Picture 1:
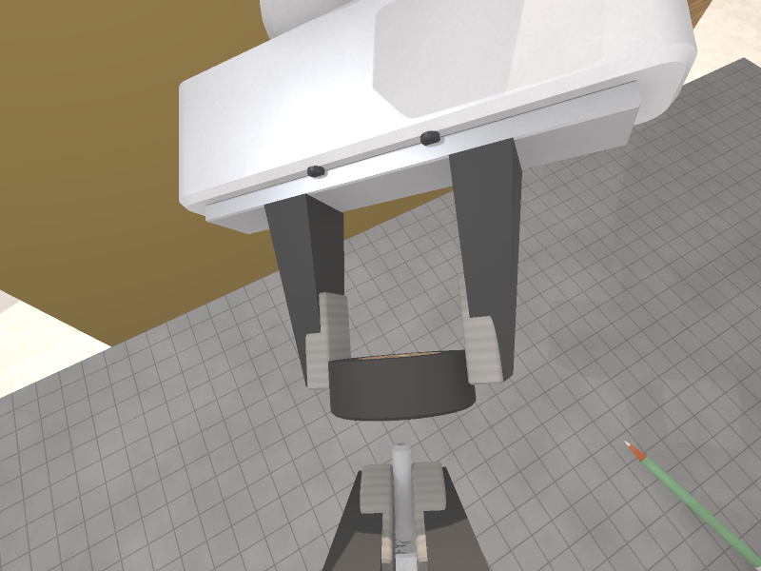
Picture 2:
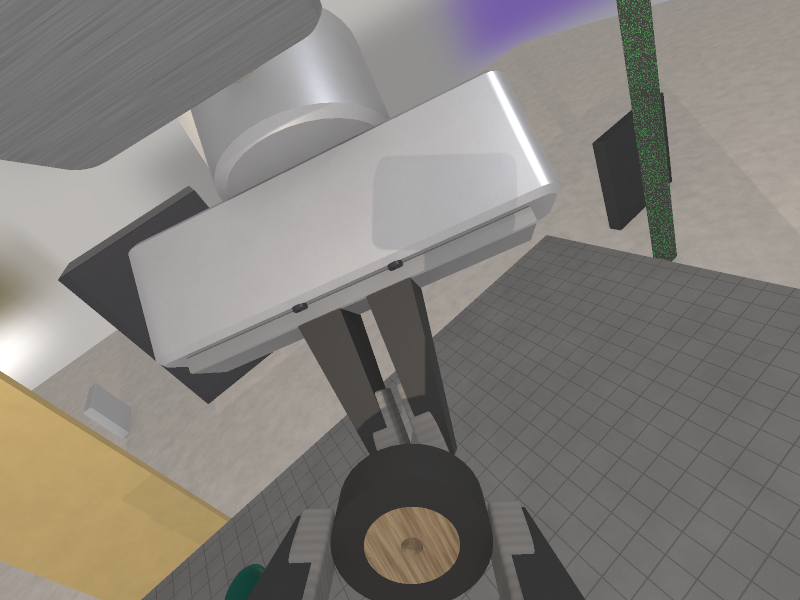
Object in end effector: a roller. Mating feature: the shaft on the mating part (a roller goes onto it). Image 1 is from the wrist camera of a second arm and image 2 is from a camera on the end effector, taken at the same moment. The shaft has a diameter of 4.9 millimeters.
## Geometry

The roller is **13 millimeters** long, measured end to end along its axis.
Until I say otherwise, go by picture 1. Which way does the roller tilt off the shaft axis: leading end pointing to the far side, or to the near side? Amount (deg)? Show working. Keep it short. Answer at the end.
If it were straight, the roller would be seen about 80° from end-on
It's seen about 81° from end-on
Its tail end leans 81 - 80 = 1° to the far side, so its leading end points to the near side
So: 1 degree to the near side
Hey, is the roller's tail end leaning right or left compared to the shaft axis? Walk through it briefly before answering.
Leading end at [403, 406]
10 mm back along its center line: [400, 368]
If it were straight, that would be at [401, 368]
The difference has a component of 1.3 px left
At about 3.74 px/mm, that's 1.3 / 3.74 = 0.3 mm
Its tail end leans asin(0.3 / 10) = 2° that way, so its leading end points right
So: Left
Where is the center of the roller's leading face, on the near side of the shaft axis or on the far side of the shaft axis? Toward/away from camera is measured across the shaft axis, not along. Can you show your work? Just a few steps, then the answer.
Picture 1: leading end at [403, 406], shaft at [401, 444]
Picture 2: leading end at [411, 504], shaft at [417, 481]
Let g be the gap along the axis, d the offset away from picture 1's camera, and s the offset to the right in picture 1
s ≈ 1.1 mm
In picture 1 it looks 9.2 mm out along the axis: 0.97 g + 0.25 d = 9.2
In picture 2 it looks 5.7 mm out along the axis: 0.63 g + 0.7 d + 0.34 s = 5.7
Solving: g = 9.8 mm, d = -1.2 mm
So: Near side
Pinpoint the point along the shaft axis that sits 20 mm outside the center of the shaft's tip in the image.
[397, 367]
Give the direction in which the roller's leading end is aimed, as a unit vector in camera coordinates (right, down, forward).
[0.08, 0.99, -0.14]
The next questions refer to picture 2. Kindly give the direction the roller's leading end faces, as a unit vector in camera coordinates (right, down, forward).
[-0.01, -0.27, 0.96]
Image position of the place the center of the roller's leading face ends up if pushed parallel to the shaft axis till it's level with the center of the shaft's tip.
[412, 478]
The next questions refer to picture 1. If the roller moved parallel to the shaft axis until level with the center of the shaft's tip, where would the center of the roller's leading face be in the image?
[405, 445]
